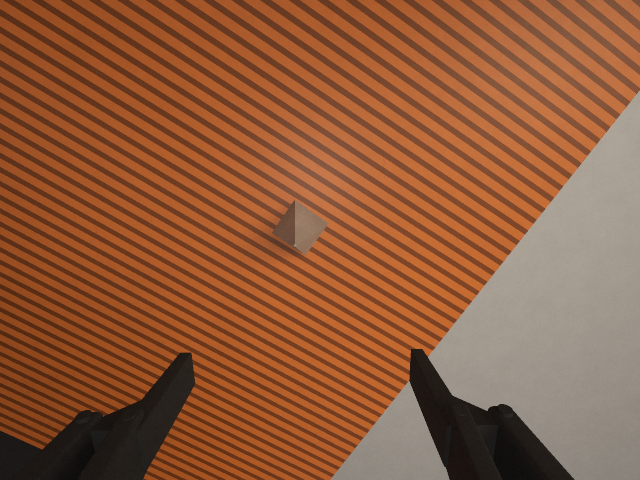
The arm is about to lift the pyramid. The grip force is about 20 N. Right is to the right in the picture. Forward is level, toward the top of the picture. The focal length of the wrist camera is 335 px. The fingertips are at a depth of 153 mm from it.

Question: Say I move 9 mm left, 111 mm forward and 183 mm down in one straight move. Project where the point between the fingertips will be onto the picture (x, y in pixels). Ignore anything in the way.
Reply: (300, 136)

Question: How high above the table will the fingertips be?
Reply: 15 mm

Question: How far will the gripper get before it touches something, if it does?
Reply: All the way
